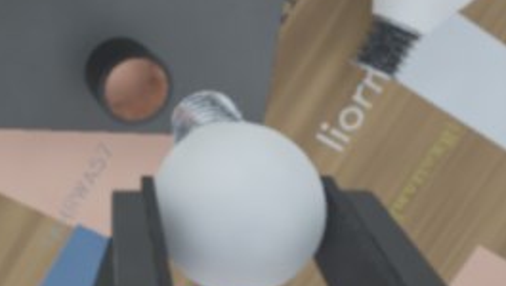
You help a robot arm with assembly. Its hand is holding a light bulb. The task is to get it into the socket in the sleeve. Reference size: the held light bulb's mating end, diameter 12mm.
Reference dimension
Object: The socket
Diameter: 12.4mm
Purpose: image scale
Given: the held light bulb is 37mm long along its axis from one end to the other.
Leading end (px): [205, 122]
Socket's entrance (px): [136, 89]
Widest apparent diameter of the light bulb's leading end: 69 px
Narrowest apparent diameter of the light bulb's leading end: 61 px
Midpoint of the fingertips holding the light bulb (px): [232, 212]
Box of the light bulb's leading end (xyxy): [170, 90, 239, 152]
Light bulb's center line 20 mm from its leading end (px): [227, 183]
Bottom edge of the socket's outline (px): [135, 119]
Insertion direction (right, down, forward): [-0.18, -0.27, 0.94]
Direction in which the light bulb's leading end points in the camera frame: [0.00, -0.40, 0.92]
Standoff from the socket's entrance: 23.0 mm
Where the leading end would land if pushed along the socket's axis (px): [164, 86]
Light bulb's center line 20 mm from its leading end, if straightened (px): [254, 166]
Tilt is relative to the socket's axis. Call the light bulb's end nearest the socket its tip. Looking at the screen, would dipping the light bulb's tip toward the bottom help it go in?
Yes
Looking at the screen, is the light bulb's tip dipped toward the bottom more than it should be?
No
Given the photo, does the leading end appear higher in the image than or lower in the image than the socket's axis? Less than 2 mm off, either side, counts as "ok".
ok
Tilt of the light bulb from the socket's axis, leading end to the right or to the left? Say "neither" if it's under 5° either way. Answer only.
Right
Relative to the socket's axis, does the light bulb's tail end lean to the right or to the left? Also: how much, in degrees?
10° left
